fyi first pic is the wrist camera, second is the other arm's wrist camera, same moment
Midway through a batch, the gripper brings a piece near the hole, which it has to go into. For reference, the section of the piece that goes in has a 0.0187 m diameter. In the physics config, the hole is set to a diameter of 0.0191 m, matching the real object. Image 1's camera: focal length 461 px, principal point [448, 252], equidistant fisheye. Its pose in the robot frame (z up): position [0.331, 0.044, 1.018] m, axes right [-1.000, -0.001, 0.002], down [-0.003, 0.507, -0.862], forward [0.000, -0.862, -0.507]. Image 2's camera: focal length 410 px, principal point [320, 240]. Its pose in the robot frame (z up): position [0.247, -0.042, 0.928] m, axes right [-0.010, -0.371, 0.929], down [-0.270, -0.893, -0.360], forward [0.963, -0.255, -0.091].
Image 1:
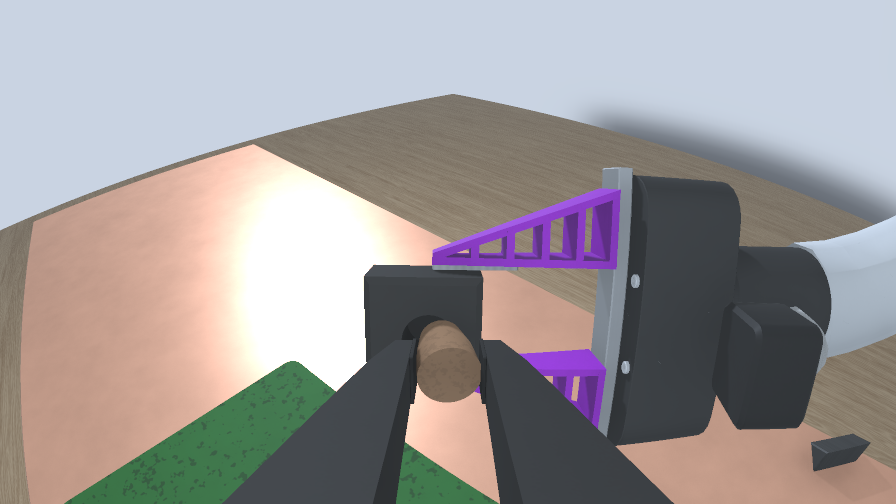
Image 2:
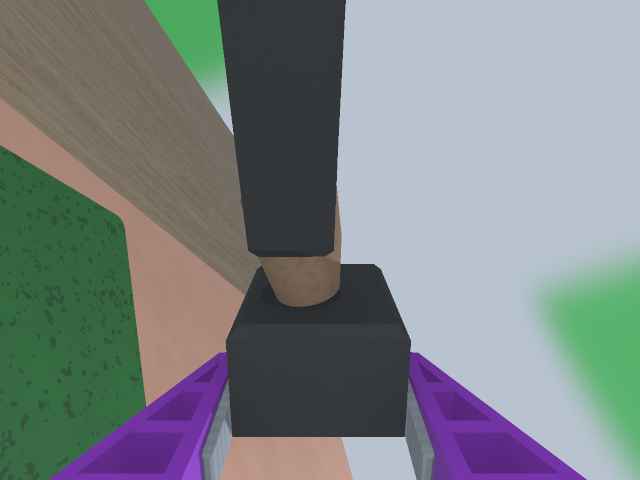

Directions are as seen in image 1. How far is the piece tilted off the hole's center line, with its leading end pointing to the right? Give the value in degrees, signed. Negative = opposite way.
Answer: -8
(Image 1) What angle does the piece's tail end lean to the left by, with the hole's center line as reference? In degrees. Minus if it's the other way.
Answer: -8
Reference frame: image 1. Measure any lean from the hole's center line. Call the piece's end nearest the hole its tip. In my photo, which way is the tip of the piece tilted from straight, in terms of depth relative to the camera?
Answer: Toward the camera
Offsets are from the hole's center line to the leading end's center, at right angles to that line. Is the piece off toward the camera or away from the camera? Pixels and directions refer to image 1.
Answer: toward the camera
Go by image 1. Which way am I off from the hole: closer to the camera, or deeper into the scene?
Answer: Closer to the camera.
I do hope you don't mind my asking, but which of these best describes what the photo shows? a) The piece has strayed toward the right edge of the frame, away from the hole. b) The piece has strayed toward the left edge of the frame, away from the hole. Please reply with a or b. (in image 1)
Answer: a
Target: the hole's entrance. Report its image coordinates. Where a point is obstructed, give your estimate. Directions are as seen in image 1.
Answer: [428, 341]
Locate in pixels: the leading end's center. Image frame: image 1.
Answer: [440, 339]
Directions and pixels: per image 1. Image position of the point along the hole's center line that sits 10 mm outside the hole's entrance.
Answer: [427, 351]
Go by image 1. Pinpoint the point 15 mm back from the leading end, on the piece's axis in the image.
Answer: [446, 361]
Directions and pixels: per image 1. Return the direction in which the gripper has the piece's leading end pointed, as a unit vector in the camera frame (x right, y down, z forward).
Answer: [-0.13, -0.31, 0.94]
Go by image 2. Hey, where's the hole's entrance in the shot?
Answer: [301, 292]
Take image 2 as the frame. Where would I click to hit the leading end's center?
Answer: [307, 288]
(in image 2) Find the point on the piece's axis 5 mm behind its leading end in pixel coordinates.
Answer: [304, 269]
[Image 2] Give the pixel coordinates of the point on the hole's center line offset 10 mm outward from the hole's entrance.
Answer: [300, 252]
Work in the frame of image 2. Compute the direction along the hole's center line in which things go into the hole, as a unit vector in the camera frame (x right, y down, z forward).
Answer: [0.00, 0.96, 0.27]
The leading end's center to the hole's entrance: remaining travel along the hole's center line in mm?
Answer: 2.7 mm
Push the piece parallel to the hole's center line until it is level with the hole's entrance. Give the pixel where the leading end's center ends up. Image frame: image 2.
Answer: [308, 299]
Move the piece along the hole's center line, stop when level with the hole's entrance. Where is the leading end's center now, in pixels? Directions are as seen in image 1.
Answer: [441, 336]
